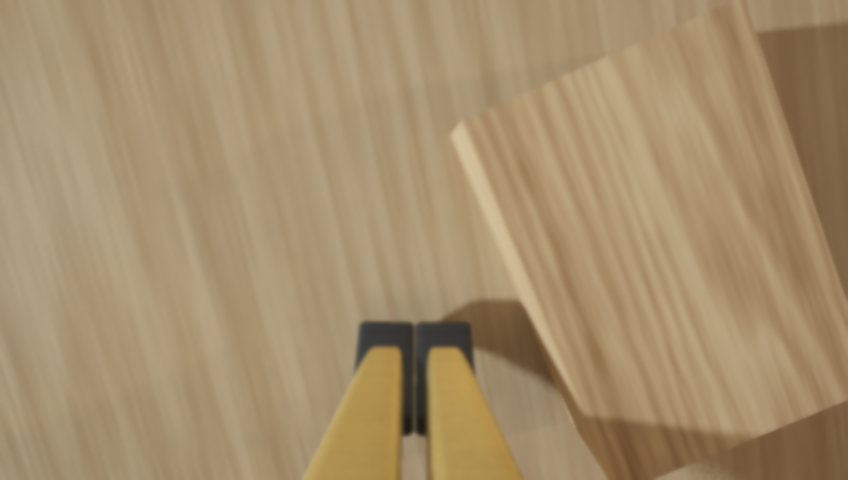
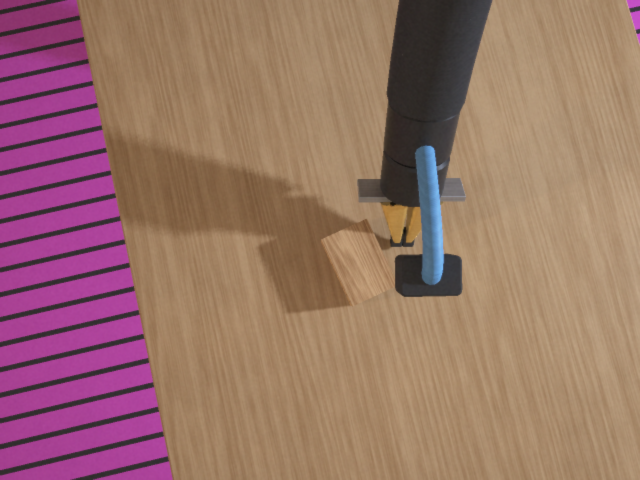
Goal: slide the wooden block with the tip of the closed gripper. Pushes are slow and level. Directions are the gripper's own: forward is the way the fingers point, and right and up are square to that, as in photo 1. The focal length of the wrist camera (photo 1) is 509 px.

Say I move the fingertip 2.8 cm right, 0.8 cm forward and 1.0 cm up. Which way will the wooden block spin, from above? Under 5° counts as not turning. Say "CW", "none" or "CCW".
none

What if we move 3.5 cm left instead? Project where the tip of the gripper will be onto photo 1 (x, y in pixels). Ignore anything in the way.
[231, 332]
